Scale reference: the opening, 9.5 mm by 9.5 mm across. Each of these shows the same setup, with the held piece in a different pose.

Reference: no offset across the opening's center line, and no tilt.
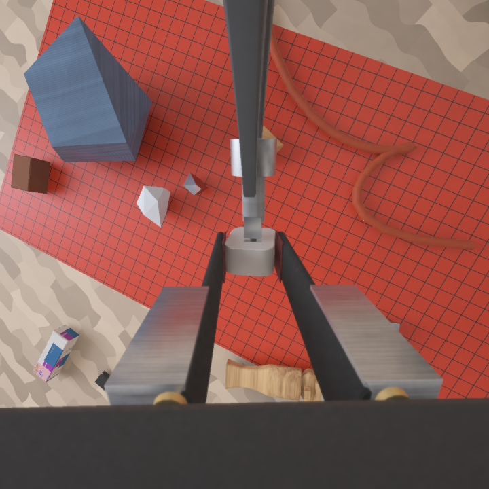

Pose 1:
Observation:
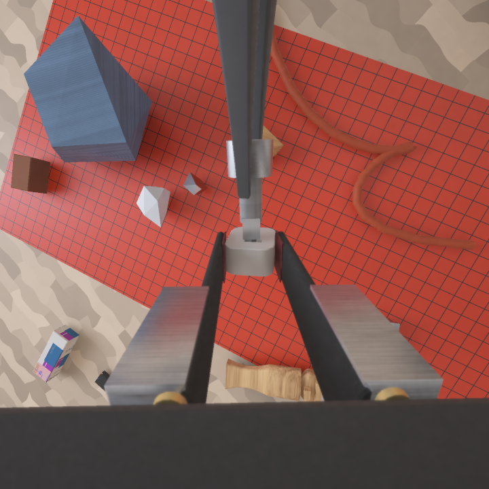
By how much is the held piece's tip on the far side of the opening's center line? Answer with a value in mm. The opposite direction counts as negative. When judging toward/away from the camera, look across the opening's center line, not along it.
+0.1
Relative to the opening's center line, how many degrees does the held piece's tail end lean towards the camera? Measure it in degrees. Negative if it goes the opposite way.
+0.5
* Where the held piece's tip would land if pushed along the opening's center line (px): (251, 238)

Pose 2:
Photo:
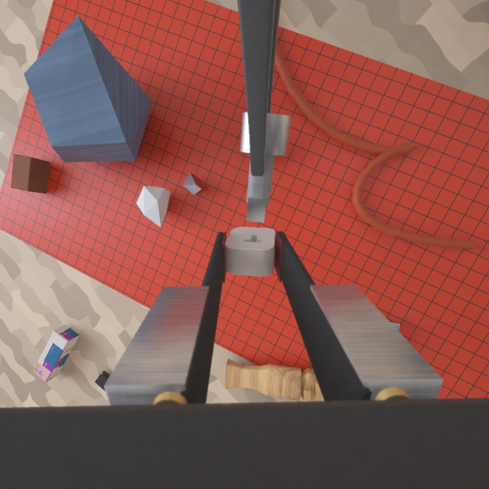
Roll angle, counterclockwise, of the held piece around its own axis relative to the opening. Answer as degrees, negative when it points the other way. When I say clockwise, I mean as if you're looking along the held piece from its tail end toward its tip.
0.0
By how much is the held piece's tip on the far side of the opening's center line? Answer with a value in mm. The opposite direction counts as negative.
-1.6
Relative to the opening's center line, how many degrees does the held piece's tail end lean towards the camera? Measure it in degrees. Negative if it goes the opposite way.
-1.6
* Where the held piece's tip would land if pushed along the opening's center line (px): (255, 239)

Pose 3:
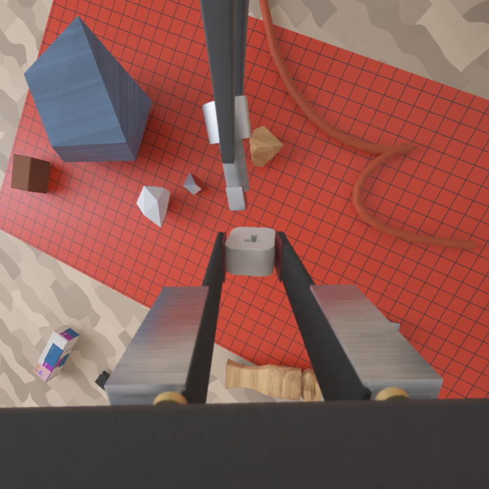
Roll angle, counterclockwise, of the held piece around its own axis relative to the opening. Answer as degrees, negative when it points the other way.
-17.7
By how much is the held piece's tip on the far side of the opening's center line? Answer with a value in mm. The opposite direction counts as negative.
+0.2
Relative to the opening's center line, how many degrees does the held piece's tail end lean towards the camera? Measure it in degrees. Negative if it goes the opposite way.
-1.0
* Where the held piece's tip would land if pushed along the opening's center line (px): (242, 238)

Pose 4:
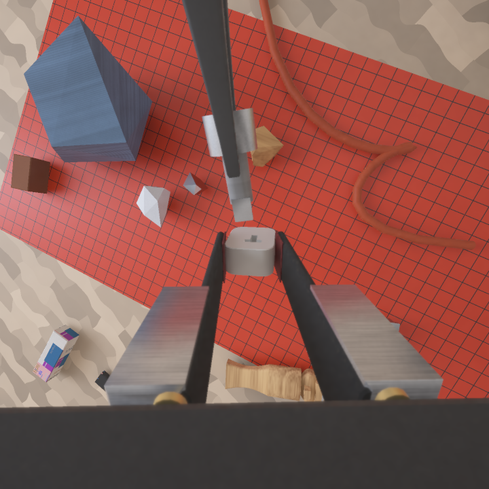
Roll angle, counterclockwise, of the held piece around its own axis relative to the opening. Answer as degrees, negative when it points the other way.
+7.2
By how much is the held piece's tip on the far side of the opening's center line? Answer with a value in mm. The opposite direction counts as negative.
-2.5
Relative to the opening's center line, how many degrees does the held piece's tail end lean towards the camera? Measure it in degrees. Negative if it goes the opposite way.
+4.6
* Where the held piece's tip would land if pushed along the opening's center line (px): (244, 240)

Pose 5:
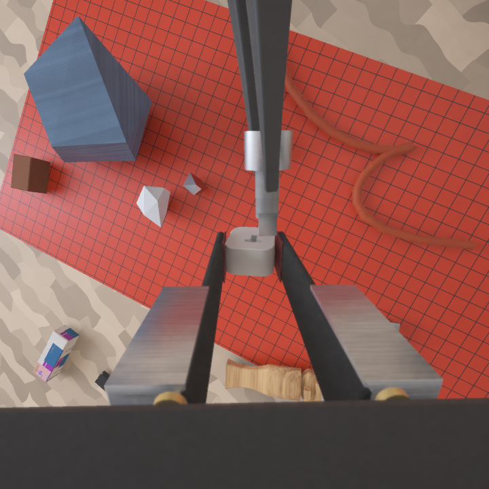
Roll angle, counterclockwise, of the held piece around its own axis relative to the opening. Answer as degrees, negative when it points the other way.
+10.9
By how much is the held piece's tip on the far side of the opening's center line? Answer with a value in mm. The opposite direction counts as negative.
-3.7
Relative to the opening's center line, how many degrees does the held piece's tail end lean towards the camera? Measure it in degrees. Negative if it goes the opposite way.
0.0
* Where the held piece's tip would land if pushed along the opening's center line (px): (266, 241)

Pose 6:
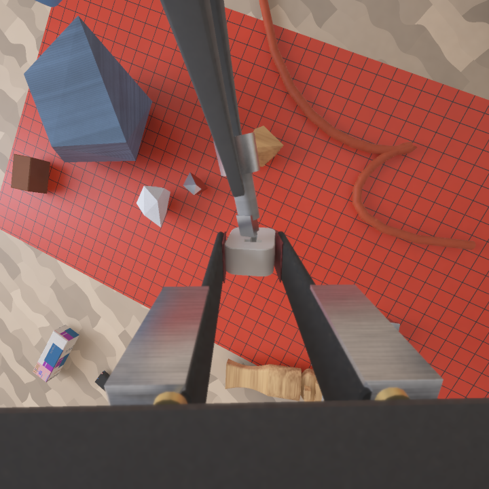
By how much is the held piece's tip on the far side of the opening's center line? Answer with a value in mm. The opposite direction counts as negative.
-1.1
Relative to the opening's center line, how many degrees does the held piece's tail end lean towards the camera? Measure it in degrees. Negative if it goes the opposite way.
-0.2
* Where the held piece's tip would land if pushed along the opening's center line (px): (252, 239)

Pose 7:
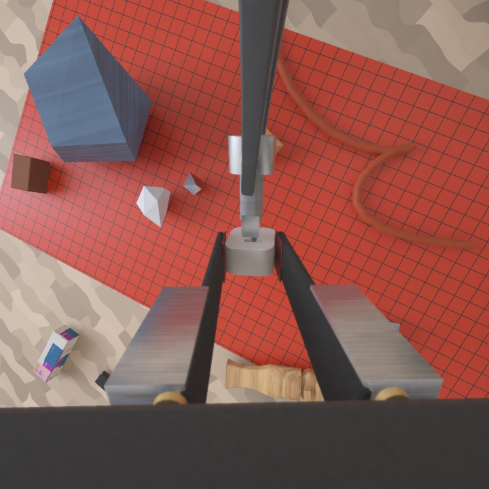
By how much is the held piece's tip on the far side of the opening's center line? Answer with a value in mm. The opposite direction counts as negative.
-0.8
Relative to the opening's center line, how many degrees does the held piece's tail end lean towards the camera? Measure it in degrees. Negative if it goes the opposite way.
+2.2
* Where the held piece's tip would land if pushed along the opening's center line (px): (251, 239)
